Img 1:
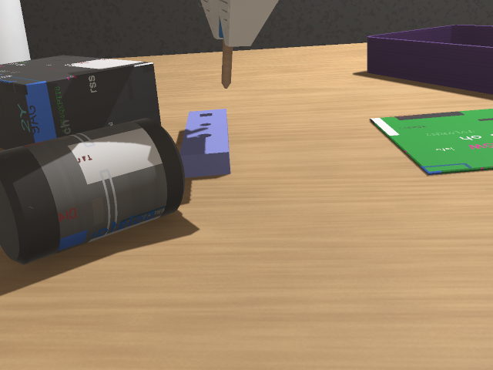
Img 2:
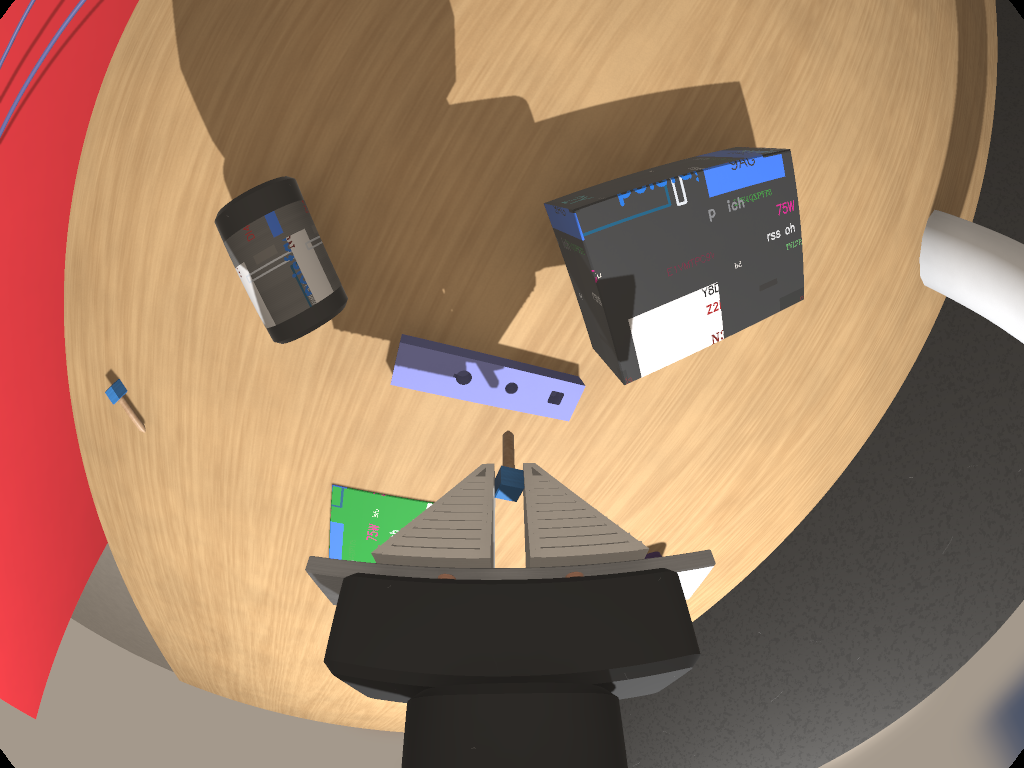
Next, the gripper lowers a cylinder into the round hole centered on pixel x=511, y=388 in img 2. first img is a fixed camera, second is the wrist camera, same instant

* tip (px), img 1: (225, 88)
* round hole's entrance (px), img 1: (204, 124)
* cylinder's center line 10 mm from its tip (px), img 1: (226, 67)
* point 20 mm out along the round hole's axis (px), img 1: (200, 83)
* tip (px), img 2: (508, 431)
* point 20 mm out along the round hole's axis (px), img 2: (520, 413)
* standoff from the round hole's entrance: 17.0 mm
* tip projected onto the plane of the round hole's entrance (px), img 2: (501, 409)
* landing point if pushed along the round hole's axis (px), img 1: (228, 122)
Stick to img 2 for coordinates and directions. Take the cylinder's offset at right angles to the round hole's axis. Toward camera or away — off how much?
9.4 mm away from the camera.
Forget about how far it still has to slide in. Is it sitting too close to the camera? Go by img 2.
No
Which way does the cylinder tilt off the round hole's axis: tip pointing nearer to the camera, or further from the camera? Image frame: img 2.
nearer
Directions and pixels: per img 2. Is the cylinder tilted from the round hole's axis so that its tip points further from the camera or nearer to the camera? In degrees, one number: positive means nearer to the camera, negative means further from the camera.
2
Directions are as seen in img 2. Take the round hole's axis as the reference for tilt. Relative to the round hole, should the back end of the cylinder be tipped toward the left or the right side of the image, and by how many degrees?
Toward the right side, 10 degrees
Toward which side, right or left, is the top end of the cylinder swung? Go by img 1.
right
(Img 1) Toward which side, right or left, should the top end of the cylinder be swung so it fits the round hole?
left
